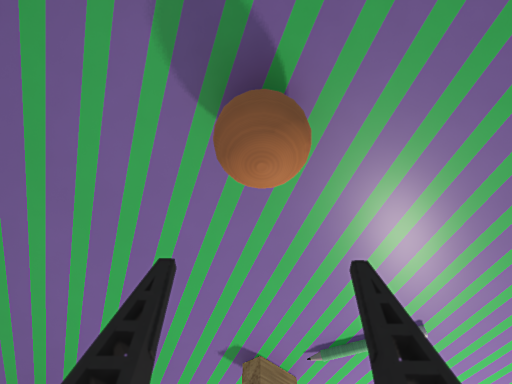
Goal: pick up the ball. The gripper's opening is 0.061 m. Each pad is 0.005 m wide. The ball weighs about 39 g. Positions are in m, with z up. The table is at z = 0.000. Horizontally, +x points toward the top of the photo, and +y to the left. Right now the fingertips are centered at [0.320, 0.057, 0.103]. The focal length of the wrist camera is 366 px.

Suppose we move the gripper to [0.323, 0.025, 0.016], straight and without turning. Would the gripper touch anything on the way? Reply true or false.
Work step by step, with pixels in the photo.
Path of the gripper's tip: [262, 264] to [324, 134]
Height above the table: 0.103 m to 0.016 m
After 0.060 m, a finger hits the ball at [241, 165].
Answer: true

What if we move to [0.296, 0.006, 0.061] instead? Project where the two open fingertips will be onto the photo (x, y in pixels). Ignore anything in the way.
[306, 229] and [434, 230]

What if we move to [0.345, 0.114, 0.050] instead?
[59, 126] and [201, 126]
